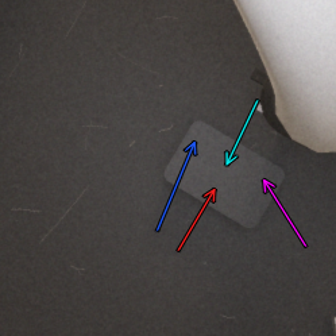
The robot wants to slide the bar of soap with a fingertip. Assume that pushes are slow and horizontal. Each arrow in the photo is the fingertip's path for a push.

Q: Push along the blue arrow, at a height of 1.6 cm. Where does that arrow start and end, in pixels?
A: From (157, 230) to (194, 142)

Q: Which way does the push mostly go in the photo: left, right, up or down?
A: up

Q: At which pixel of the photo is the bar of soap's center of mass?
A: (223, 174)

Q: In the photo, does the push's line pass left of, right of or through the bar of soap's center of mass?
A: Left of it

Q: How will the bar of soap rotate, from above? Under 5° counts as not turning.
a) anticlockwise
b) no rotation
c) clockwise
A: c
